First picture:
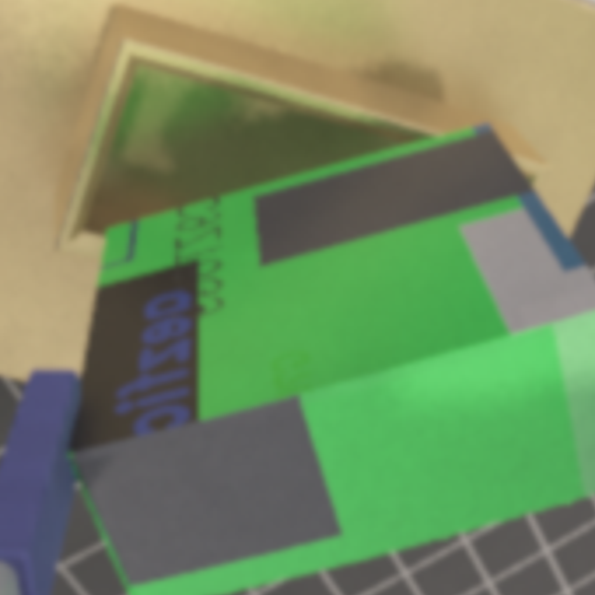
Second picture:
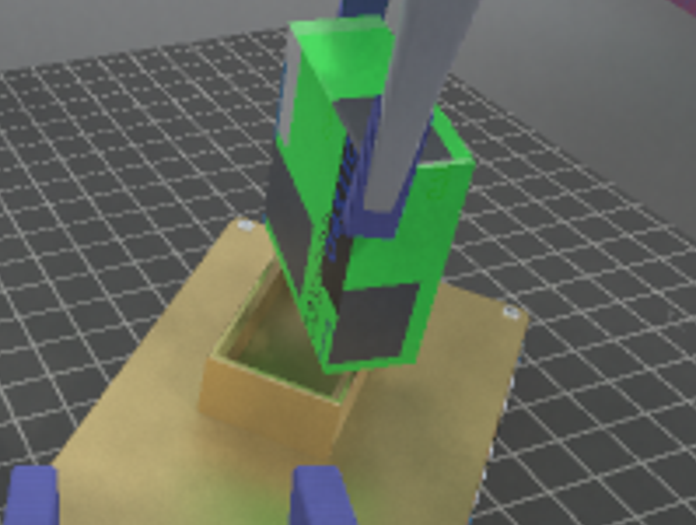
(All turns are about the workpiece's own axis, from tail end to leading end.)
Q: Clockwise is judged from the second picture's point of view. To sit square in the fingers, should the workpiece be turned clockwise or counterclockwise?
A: clockwise
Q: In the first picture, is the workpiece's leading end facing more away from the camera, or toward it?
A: away
